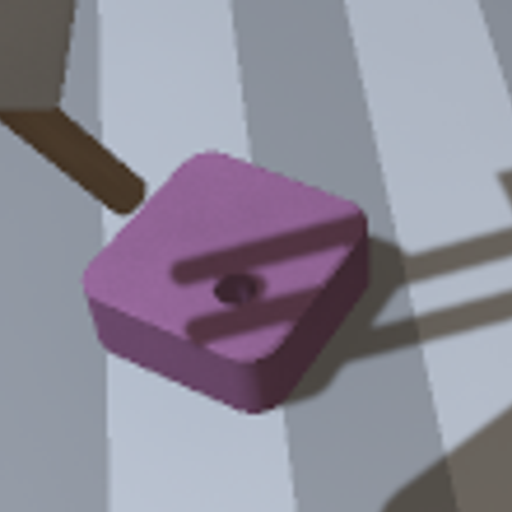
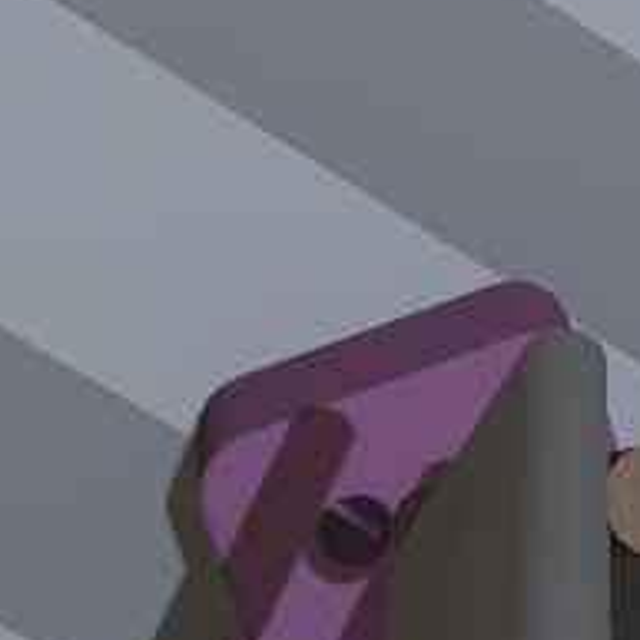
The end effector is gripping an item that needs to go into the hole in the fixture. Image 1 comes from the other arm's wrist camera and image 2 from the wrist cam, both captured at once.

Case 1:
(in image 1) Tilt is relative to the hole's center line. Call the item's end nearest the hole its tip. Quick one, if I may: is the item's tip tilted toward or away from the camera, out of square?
Away

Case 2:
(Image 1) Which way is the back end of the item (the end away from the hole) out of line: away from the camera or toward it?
Toward it

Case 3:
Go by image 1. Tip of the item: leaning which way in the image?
Right

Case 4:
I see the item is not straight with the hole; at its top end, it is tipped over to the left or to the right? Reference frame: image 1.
It is tipped to the left.

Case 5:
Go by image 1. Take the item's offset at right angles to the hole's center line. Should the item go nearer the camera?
No

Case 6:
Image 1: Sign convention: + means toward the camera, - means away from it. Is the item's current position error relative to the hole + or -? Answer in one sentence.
The error is +.

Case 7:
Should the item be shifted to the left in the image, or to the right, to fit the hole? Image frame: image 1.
It should be shifted to the right.

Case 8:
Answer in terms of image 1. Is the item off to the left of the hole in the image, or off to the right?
It's off to the left.
